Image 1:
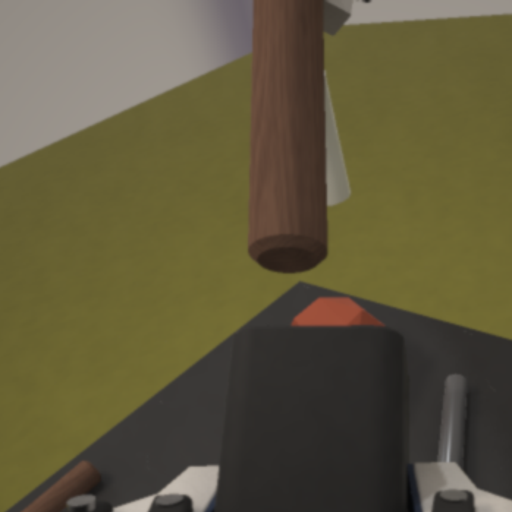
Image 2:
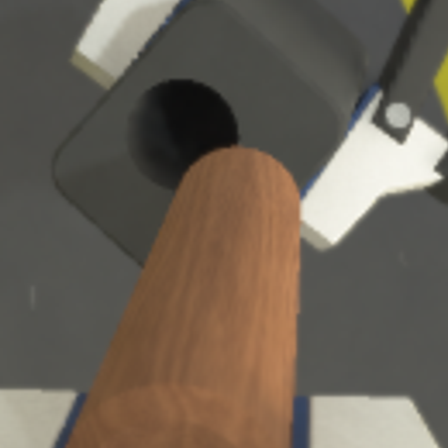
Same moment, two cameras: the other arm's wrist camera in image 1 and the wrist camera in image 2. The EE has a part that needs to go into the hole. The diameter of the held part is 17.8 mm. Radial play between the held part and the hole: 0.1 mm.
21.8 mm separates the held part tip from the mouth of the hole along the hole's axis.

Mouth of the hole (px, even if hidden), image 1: (343, 358)
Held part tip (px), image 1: (288, 260)
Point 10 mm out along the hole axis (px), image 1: (345, 315)
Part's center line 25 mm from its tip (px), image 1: (288, 163)
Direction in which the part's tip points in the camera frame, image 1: [0.03, 0.96, -0.29]
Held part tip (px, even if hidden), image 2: (238, 205)
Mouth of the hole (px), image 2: (182, 135)
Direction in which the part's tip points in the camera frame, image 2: [0.04, -0.15, 0.99]
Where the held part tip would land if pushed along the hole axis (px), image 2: (256, 175)
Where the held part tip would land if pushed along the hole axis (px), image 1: (281, 353)

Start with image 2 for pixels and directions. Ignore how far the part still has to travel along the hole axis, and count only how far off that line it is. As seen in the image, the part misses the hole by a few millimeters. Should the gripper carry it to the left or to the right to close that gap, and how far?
To the left, 11.8 mm

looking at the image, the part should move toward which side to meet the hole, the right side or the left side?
the left side

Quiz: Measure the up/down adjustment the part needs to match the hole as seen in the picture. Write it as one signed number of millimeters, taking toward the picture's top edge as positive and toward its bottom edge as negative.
+6.1 mm

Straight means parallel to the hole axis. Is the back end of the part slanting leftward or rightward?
It slants rightward.

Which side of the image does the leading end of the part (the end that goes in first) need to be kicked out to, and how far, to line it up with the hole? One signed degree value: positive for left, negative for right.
-4°
